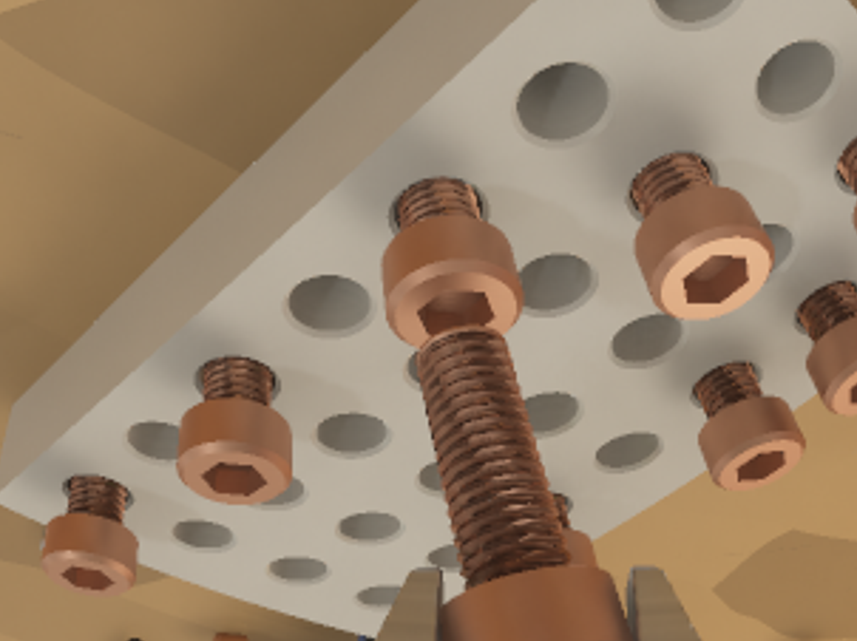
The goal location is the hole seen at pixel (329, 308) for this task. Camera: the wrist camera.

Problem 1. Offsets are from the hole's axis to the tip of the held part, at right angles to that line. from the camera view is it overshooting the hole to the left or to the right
to the right
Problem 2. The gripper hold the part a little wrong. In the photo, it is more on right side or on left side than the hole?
Right side
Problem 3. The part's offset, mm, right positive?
18 mm
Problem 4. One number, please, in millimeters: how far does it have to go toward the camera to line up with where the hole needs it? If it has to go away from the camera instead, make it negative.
-20 mm
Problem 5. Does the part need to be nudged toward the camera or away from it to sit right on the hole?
Away from it
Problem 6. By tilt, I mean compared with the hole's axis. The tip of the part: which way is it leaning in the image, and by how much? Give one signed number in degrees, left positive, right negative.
3°
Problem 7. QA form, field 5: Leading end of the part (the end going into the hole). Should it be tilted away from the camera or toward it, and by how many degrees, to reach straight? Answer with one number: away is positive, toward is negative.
5°
